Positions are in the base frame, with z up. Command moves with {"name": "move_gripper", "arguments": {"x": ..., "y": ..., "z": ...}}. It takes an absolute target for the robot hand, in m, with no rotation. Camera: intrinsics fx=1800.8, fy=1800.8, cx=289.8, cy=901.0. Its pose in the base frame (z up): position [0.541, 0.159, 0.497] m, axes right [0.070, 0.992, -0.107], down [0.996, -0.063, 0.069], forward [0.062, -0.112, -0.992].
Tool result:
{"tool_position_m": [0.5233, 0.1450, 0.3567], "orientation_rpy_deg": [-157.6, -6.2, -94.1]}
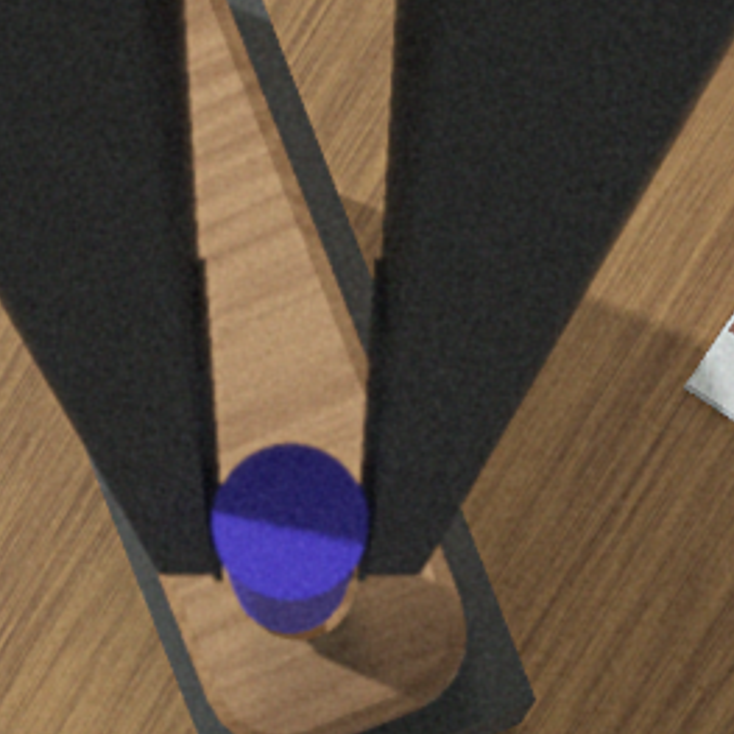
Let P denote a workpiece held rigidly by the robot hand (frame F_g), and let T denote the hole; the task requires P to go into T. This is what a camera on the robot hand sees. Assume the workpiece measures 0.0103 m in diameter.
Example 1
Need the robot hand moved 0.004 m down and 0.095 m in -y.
{"name": "move_gripper", "arguments": {"x": 0.5233, "y": 0.0500, "z": 0.3527}}
